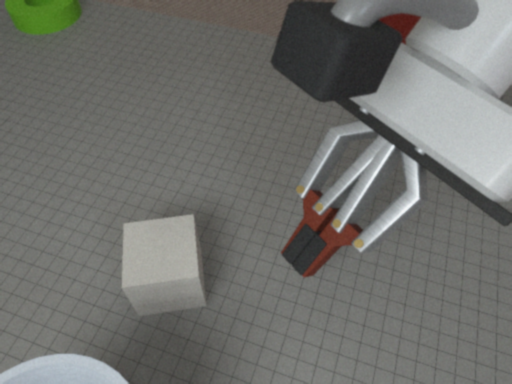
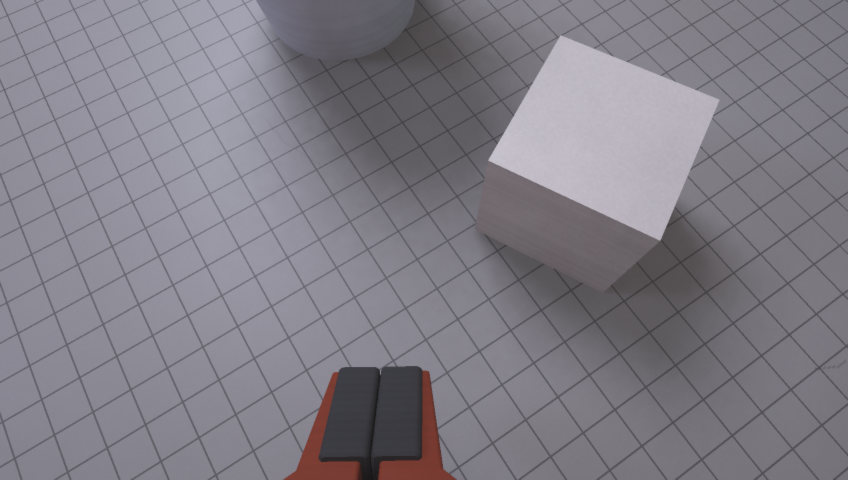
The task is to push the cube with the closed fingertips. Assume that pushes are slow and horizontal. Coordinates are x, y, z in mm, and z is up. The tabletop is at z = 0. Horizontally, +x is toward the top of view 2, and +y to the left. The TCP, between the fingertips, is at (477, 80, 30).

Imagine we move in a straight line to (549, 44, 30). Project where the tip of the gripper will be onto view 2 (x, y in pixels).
(534, 103)

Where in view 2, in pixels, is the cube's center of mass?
(582, 171)

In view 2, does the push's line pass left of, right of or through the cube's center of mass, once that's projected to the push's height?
Left of it

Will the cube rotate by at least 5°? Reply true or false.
true
